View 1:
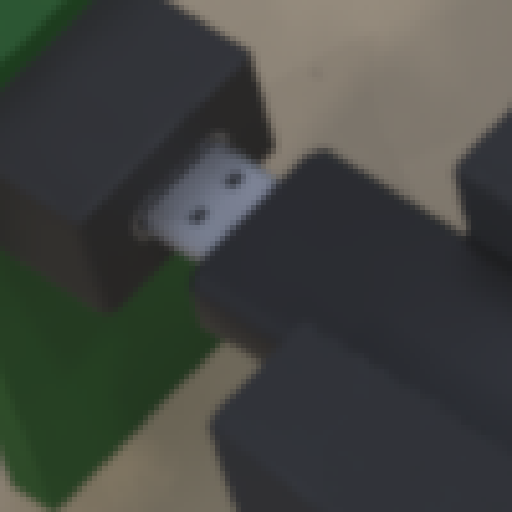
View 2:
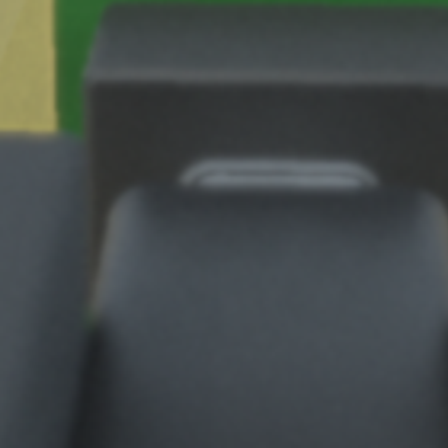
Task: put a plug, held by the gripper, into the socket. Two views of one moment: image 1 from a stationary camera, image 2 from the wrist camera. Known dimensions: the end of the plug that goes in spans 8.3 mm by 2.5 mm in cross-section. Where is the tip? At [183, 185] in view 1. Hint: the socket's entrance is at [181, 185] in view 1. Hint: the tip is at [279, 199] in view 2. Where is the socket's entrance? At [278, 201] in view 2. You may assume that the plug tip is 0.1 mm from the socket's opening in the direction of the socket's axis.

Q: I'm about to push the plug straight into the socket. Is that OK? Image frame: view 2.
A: Yes. It's lined up and straight, so guide it straight in.
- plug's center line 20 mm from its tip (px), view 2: [277, 379]
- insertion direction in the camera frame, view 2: [0.02, -0.40, 0.91]
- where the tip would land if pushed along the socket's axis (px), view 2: [279, 198]
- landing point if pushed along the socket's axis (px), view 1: [181, 184]
